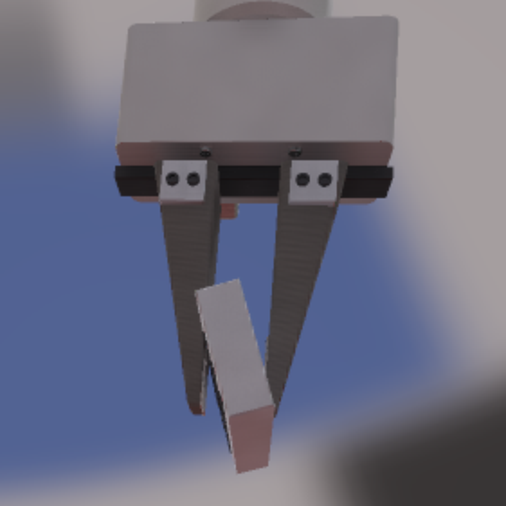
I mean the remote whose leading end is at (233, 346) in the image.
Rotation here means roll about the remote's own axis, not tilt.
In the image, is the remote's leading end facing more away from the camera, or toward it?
Toward
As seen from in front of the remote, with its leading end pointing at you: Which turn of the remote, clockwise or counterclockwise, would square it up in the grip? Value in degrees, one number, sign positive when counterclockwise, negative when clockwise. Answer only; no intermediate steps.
-18
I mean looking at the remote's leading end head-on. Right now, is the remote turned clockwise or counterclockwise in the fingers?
Counterclockwise
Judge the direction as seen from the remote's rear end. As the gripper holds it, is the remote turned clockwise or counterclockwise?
Clockwise
